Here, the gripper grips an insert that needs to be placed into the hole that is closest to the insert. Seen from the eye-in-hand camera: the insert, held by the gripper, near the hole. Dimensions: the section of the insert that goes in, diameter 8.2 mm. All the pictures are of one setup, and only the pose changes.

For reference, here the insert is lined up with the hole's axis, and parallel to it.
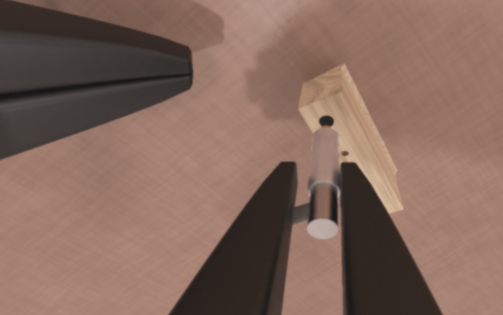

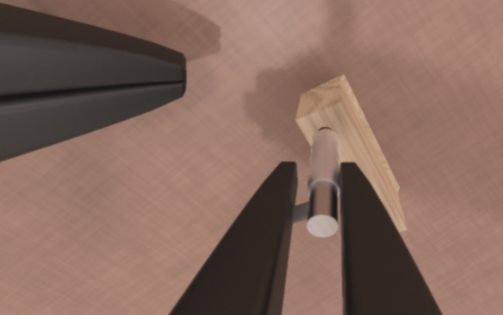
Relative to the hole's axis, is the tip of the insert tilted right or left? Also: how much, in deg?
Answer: 0.0°

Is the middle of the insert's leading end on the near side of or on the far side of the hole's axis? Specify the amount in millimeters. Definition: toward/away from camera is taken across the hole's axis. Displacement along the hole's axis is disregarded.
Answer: 0.0 mm

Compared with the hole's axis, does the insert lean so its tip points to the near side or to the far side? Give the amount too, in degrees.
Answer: Near side, 0.2°
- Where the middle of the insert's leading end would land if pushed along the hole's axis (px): [326, 133]
